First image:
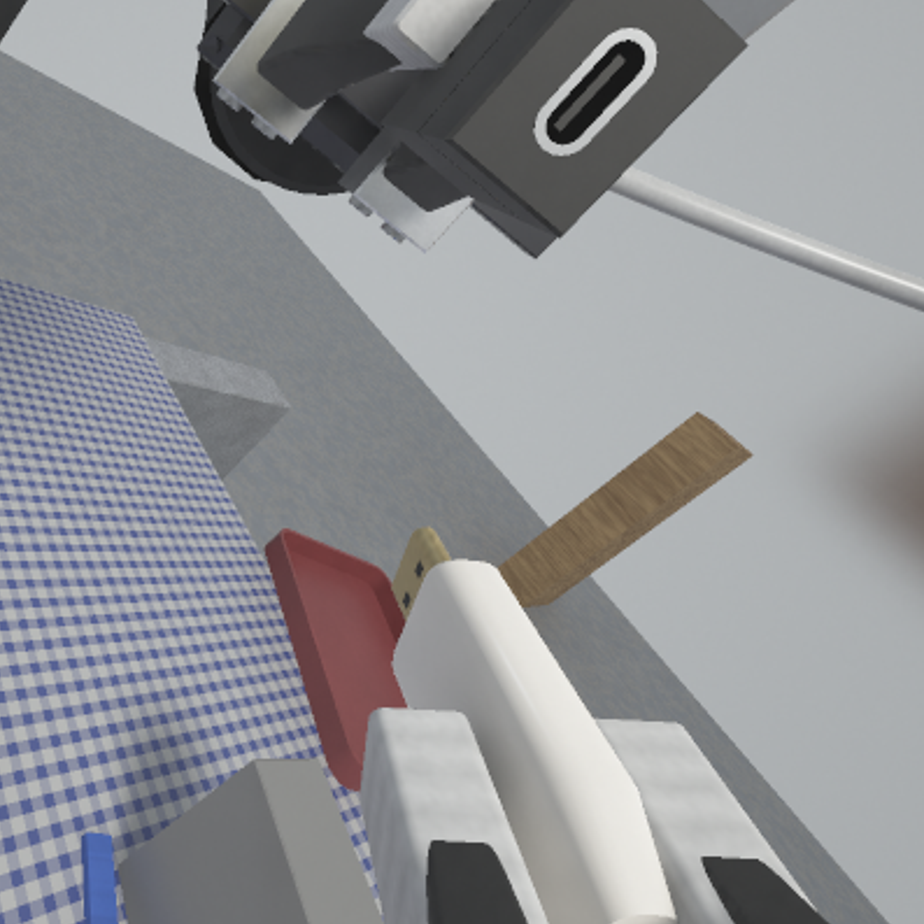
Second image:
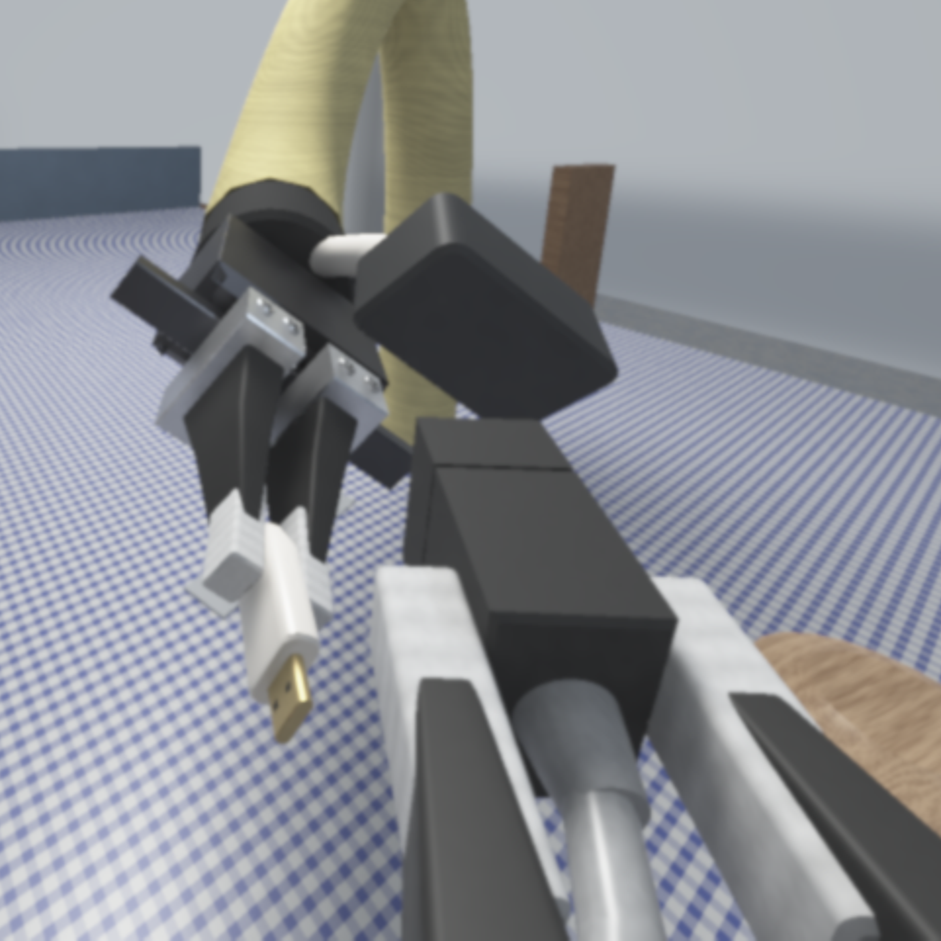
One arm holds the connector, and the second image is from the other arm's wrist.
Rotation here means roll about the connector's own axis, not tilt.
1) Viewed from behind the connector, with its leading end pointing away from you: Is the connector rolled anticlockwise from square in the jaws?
No
